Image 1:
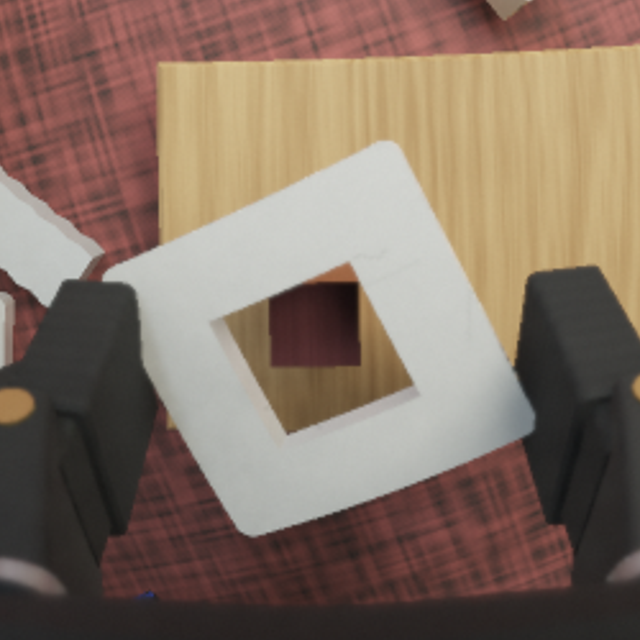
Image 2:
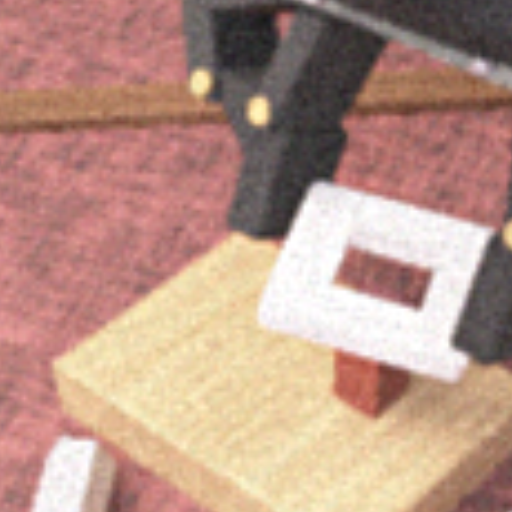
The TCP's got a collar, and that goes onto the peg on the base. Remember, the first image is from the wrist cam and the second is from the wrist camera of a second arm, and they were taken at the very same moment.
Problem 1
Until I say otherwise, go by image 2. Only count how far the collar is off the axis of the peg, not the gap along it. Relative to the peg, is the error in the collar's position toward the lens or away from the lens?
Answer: Away from the lens

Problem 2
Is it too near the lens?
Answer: No

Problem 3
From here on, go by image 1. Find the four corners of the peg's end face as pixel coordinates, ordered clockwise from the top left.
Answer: (267, 282), (359, 280), (360, 365), (270, 367)

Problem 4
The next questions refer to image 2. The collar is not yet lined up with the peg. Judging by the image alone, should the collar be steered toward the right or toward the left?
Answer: Toward the left

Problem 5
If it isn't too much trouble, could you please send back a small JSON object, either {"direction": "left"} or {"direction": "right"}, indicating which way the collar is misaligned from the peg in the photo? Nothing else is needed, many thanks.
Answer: {"direction": "right"}

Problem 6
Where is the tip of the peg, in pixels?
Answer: (375, 305)

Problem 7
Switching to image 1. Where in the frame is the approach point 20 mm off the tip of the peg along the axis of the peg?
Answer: (310, 374)

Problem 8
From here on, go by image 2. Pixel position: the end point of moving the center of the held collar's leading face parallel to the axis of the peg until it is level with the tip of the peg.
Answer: (380, 298)

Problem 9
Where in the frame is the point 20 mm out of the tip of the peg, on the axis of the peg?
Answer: (381, 220)

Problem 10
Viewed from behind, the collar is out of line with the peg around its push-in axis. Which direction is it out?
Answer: Counterclockwise

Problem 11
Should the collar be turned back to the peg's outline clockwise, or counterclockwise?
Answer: clockwise

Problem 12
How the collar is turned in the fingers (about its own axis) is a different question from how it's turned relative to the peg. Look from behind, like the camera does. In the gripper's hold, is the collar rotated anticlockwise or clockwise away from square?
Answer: It's rotated anticlockwise by 25 degrees.

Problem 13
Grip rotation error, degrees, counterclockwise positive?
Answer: +25°

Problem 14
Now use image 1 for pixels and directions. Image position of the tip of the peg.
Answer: (314, 325)

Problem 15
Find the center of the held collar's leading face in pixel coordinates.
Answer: (319, 348)

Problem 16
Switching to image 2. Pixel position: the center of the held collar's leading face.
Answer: (381, 286)

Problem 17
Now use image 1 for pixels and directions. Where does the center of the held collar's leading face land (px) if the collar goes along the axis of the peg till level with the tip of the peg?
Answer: (319, 341)

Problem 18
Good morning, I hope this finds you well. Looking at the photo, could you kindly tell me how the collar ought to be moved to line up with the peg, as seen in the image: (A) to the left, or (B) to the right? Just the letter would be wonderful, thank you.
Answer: A

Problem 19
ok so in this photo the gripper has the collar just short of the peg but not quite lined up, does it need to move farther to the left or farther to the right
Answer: farther to the left

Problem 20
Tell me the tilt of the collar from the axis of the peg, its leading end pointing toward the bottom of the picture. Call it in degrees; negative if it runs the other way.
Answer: -3

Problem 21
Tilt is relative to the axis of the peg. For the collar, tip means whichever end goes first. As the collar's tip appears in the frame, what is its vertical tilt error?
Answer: Tip tilted up
